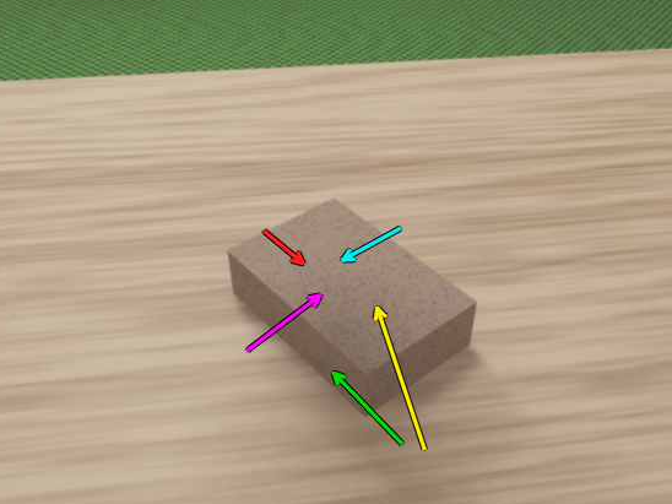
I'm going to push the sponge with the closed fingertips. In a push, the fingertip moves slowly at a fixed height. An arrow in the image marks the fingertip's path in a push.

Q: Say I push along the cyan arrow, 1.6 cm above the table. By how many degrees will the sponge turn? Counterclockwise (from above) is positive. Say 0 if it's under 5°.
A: 23
